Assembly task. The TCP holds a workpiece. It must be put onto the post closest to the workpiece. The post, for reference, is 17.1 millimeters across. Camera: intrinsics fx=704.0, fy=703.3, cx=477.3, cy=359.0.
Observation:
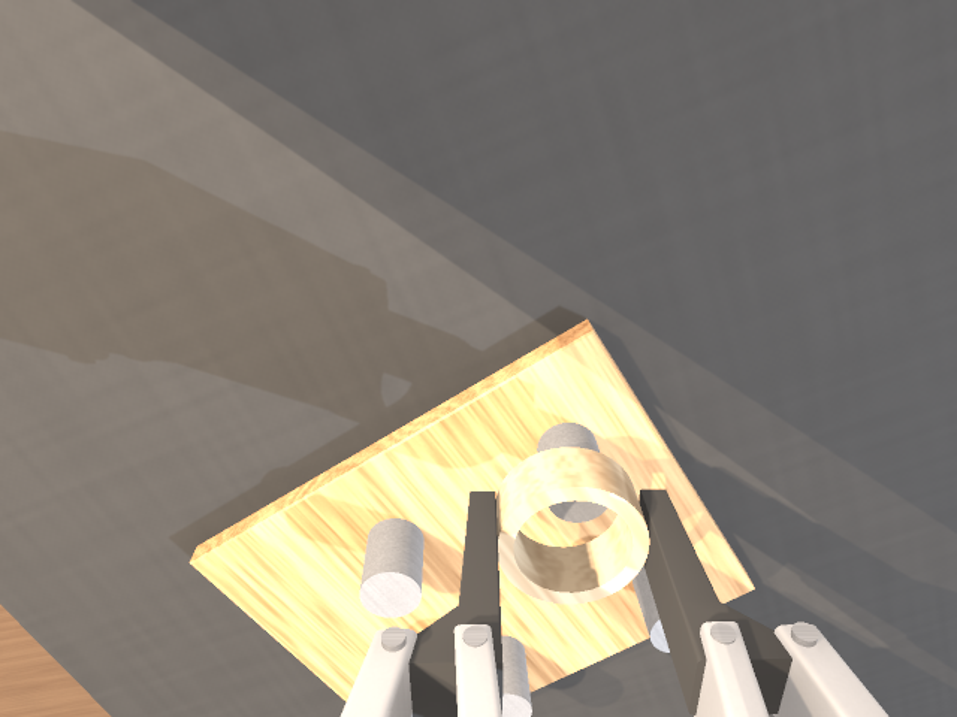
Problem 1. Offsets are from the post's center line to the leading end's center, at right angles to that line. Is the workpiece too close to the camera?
Yes.
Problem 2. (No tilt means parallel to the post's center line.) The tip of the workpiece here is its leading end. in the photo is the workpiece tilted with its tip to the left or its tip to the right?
right
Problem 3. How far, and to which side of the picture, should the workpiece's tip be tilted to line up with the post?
2° to the left
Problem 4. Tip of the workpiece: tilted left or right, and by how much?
Right by 2°
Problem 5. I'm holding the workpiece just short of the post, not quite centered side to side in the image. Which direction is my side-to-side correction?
Rightward.
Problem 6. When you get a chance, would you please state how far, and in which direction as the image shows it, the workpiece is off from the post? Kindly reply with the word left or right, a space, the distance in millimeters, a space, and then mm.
left 4.1 mm
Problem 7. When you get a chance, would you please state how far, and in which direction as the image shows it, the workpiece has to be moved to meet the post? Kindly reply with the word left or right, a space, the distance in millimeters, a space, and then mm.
right 4.1 mm
